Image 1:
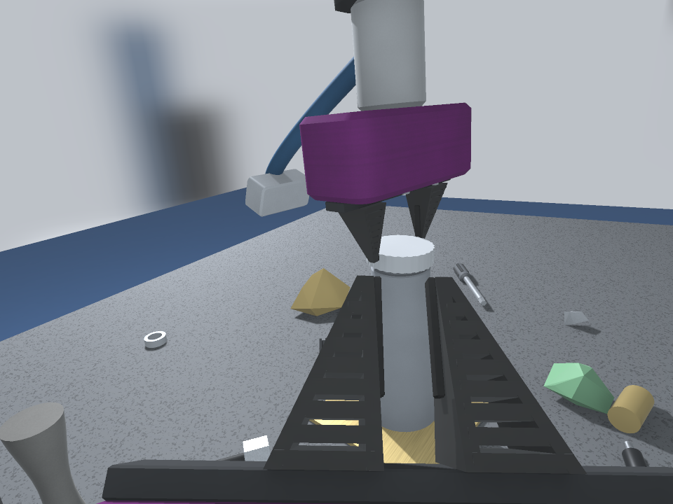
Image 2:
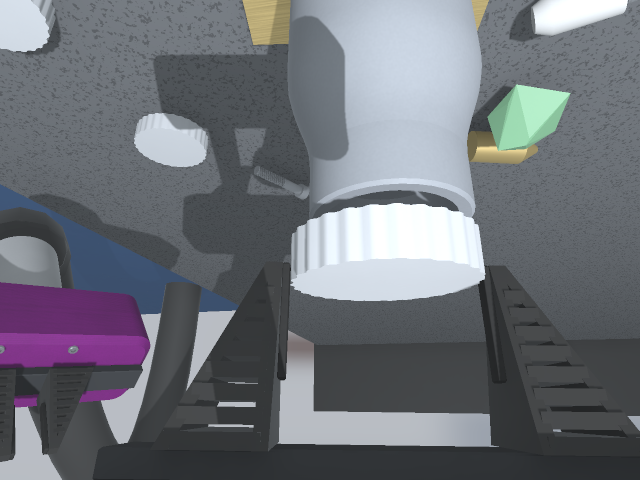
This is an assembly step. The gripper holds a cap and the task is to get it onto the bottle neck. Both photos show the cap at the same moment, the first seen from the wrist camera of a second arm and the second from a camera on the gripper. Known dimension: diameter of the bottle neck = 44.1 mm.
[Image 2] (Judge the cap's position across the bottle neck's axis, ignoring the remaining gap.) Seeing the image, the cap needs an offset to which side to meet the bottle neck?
The right
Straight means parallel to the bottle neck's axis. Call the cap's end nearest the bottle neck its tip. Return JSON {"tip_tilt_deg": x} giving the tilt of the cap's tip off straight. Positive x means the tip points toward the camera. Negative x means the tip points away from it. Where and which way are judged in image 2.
{"tip_tilt_deg": 2}
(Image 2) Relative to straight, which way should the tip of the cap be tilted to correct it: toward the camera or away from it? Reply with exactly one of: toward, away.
away
